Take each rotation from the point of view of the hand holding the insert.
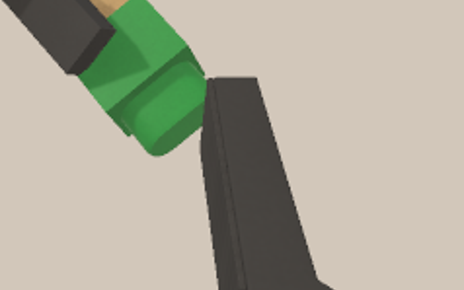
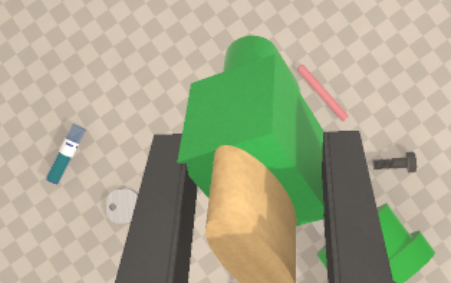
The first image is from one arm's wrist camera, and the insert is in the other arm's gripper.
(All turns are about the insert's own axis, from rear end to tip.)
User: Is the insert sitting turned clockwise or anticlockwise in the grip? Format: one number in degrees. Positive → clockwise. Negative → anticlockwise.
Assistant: -25
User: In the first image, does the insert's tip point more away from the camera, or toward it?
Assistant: Toward
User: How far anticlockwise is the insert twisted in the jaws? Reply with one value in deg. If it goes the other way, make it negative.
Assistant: +25
